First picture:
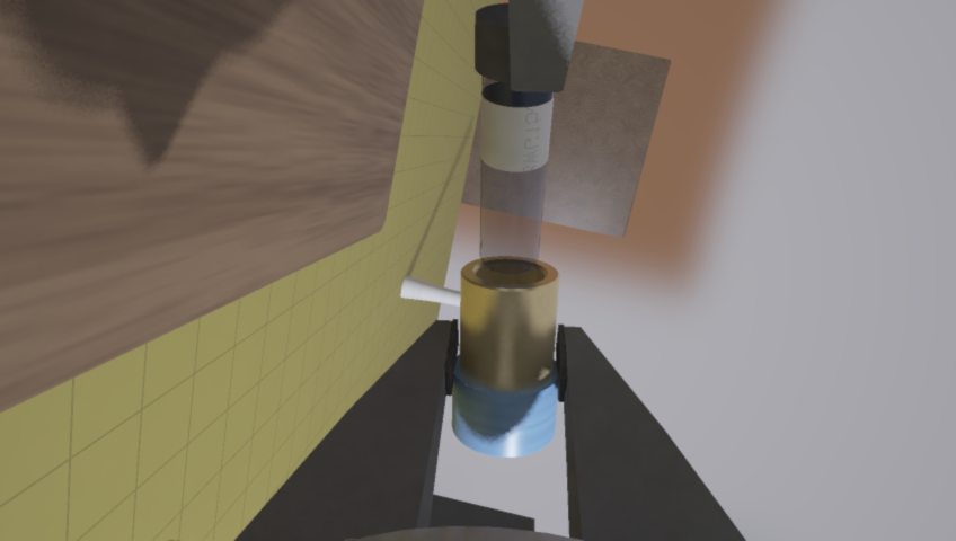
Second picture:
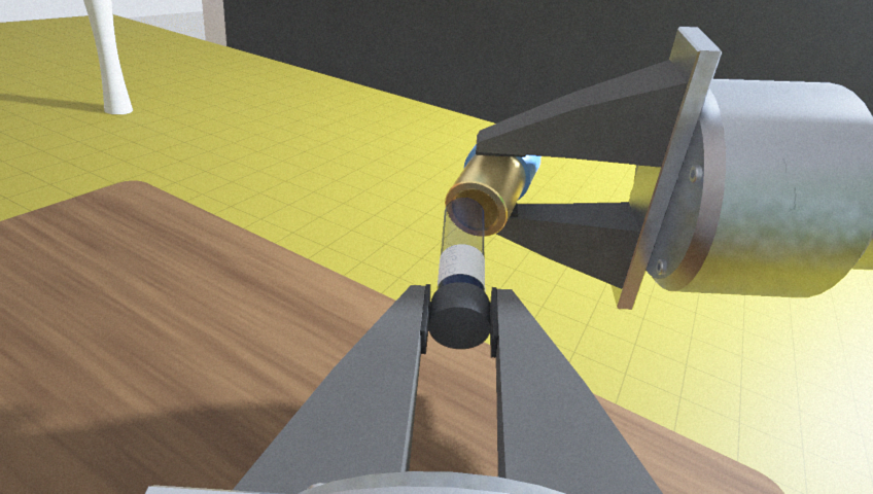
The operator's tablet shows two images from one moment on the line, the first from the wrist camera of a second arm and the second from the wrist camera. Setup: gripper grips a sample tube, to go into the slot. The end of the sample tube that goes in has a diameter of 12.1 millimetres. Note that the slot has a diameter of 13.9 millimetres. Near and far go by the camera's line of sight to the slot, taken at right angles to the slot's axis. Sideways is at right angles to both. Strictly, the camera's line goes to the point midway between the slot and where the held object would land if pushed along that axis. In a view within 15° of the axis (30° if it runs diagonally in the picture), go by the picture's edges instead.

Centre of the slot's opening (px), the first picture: (510, 271)
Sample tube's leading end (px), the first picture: (509, 258)
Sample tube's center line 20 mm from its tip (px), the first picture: (513, 170)
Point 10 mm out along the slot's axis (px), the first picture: (512, 223)
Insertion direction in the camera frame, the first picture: [-0.02, 0.94, 0.34]
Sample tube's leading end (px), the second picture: (464, 212)
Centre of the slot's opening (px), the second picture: (475, 210)
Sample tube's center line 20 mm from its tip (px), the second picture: (462, 254)
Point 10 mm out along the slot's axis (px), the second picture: (464, 228)
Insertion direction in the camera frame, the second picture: [0.37, -0.59, 0.72]
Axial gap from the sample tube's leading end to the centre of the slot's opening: 1.8 mm
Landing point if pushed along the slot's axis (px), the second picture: (466, 209)
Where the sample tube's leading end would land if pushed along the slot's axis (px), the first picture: (508, 266)

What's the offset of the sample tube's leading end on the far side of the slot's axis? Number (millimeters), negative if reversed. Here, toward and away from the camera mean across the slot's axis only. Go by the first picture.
2.9

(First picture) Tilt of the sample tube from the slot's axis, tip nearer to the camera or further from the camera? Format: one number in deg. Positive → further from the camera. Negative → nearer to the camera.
18

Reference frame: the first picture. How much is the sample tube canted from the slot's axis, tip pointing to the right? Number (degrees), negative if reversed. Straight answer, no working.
0

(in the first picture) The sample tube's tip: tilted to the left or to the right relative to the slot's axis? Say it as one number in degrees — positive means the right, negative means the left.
0
